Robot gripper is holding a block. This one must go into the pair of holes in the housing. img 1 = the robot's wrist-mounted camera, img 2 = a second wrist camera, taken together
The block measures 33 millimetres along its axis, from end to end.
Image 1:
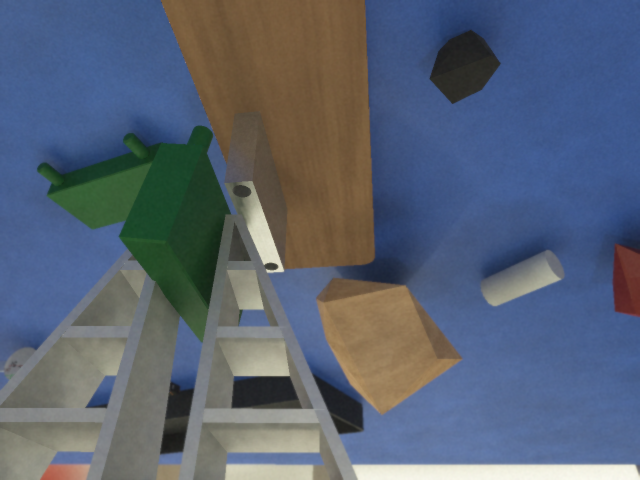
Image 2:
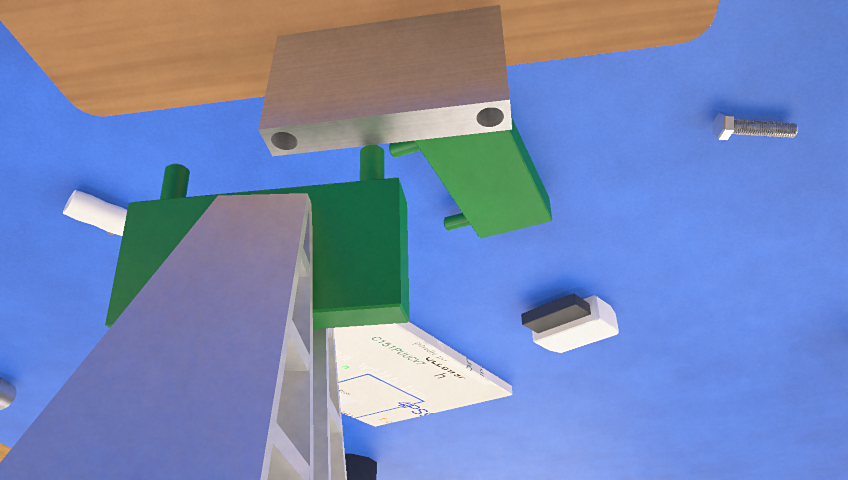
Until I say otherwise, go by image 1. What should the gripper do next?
Swing the block's back end 8° right and 3° towards the camera, pivoting on its leading end. Shift the block 10.3 mm right and 20.2 mm away from the camera. Then push it straight in.
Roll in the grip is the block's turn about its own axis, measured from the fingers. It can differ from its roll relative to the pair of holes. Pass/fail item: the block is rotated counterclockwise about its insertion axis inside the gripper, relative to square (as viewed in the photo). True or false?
True
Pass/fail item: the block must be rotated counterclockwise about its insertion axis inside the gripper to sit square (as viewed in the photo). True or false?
False
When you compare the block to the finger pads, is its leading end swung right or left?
right
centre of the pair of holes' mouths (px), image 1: [258, 233]
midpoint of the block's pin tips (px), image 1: [225, 186]
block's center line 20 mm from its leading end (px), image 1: [203, 252]
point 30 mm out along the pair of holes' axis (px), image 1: [249, 327]
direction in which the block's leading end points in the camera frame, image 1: [0.15, -0.83, 0.53]
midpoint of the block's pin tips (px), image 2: [273, 158]
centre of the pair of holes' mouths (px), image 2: [384, 129]
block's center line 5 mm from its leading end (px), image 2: [271, 181]
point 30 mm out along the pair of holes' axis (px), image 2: [377, 270]
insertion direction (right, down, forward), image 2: [0.00, -0.83, 0.56]
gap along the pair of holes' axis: 0.9 mm
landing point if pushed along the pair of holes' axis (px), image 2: [274, 155]
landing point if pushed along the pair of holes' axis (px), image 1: [225, 184]
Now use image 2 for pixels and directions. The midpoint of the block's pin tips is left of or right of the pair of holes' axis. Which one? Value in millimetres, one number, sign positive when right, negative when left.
-19.7
